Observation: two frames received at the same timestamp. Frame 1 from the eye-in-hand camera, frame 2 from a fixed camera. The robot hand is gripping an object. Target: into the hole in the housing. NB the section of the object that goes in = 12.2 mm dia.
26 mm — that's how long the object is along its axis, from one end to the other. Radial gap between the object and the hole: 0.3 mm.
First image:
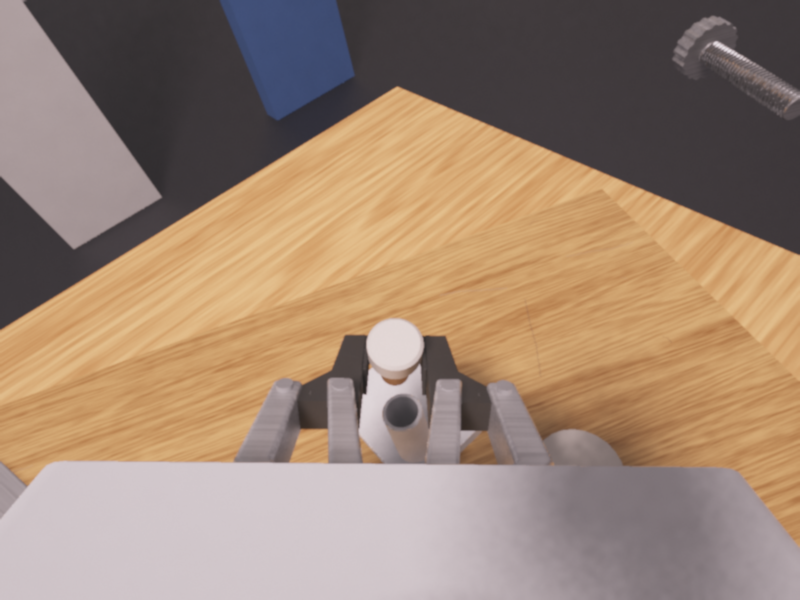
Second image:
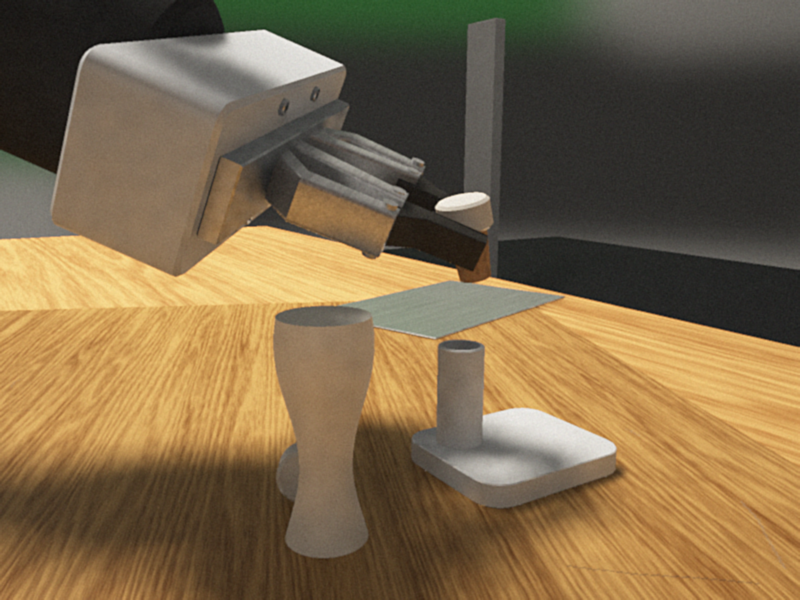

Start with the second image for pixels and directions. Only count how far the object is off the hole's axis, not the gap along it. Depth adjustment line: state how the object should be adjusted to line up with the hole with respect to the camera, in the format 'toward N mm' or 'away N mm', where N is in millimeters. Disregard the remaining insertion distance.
away 2 mm

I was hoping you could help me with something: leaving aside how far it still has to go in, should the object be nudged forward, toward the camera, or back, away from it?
back

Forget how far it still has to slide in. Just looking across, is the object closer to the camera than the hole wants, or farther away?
closer

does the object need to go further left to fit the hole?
yes

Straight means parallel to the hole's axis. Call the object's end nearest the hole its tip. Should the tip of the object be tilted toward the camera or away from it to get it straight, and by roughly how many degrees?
Toward the camera, 9.9°

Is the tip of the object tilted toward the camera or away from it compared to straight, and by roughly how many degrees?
Away from the camera, 9.9°

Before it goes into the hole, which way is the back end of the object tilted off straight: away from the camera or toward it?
The back end is tilted 9.9° toward the camera.

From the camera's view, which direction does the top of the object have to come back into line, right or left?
Right

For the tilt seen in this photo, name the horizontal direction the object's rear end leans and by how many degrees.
Left, 10.8°
